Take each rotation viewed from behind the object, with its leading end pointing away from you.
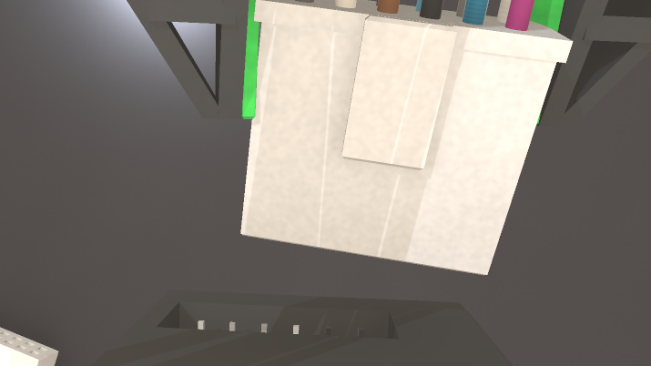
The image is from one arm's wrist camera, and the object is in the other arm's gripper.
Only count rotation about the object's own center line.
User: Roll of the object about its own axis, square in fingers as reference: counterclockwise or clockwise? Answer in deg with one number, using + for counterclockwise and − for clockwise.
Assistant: -15

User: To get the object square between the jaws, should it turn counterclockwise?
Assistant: Yes
